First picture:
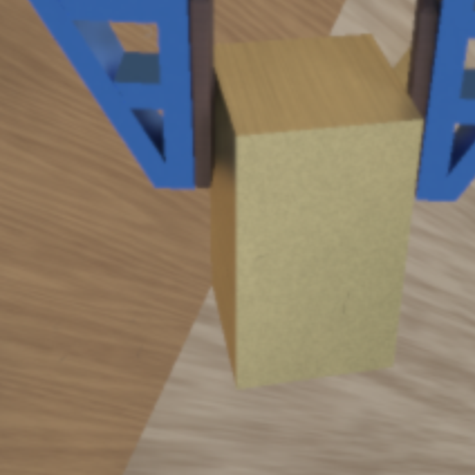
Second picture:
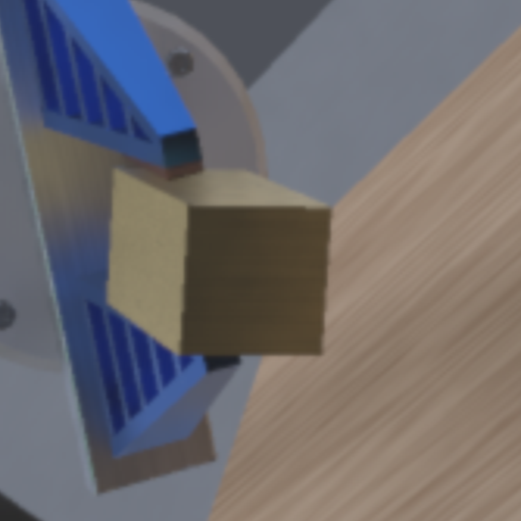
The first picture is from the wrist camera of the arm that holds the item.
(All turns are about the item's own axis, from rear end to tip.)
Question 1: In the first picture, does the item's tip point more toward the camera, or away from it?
Away
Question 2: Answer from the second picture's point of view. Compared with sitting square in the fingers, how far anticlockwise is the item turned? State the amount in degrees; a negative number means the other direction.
-15
